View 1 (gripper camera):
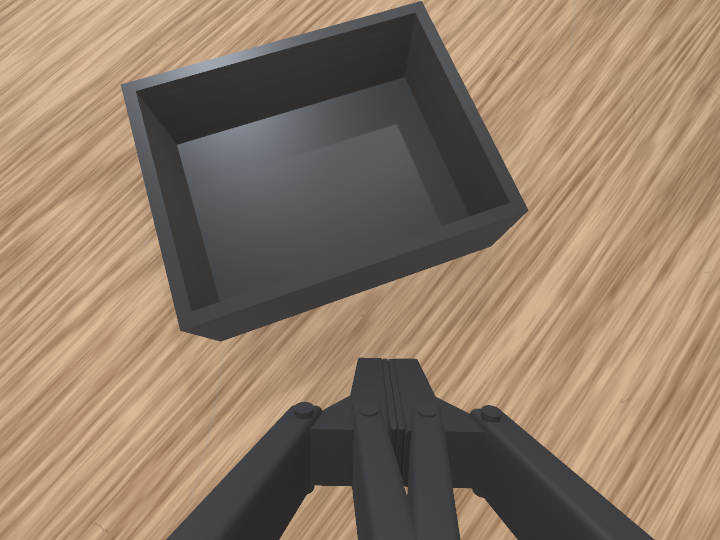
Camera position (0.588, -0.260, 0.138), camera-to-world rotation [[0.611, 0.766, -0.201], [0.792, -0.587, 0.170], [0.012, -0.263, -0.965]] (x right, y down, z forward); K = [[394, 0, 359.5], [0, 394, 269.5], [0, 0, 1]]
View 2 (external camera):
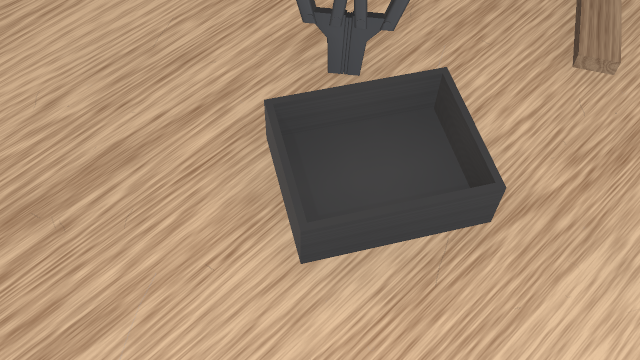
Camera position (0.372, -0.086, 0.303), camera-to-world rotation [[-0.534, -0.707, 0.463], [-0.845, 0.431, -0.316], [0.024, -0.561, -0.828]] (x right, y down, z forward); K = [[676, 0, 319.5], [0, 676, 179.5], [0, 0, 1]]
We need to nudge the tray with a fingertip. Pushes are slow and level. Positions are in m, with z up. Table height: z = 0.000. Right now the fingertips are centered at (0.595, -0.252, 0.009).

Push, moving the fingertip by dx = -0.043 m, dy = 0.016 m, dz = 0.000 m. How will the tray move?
It slides along with almost no turn.

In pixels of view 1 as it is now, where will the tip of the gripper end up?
(345, 248)

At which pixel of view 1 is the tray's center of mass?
(321, 178)

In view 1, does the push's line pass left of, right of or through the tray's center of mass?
Through it
